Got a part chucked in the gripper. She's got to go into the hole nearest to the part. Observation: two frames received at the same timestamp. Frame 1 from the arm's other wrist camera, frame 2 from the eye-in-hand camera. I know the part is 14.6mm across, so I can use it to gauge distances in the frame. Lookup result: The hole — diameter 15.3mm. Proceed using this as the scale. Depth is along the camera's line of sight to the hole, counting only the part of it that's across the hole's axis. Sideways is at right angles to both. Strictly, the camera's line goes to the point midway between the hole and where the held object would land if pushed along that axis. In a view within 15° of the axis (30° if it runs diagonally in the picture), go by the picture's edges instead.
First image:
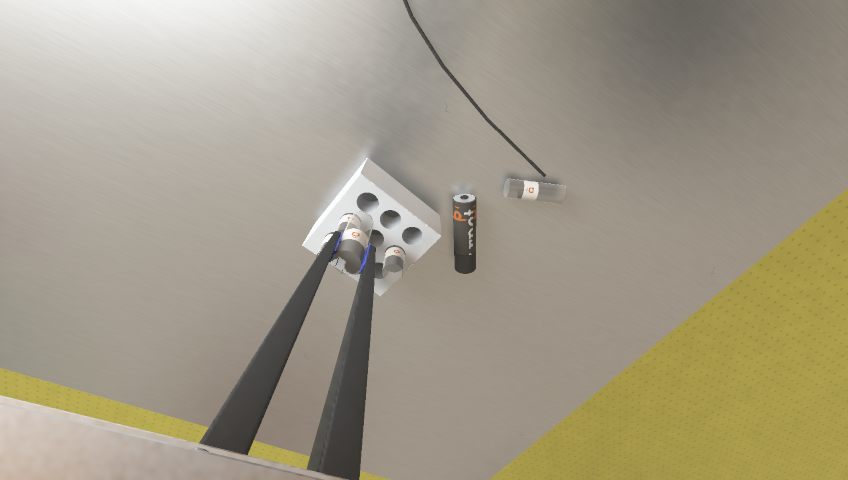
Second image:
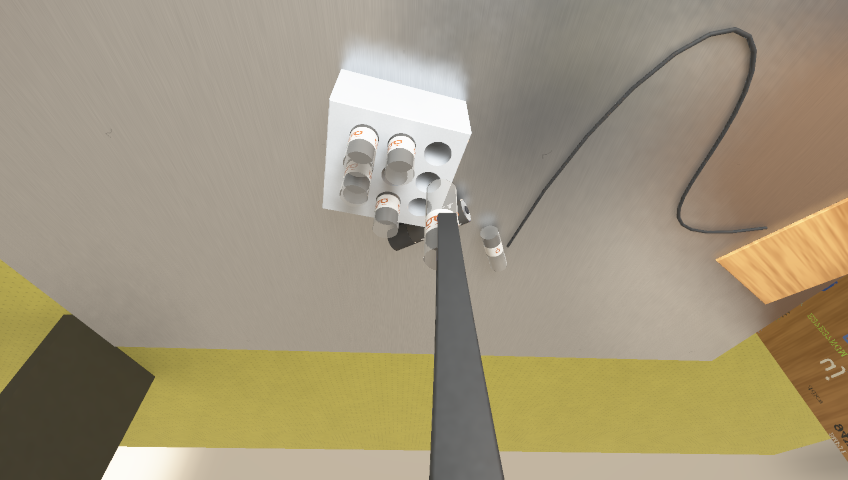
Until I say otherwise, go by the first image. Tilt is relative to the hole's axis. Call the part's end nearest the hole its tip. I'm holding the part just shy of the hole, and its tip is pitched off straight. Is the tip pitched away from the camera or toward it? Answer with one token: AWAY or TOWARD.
TOWARD

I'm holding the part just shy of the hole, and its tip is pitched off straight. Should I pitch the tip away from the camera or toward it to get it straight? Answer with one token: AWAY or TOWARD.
AWAY

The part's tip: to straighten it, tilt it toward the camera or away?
Away, by 2°.

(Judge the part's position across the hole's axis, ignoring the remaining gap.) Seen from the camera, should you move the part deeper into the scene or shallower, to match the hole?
Deeper

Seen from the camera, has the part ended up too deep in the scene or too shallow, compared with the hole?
Too shallow

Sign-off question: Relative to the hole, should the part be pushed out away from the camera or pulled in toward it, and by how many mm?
Out away from the camera, 1 mm
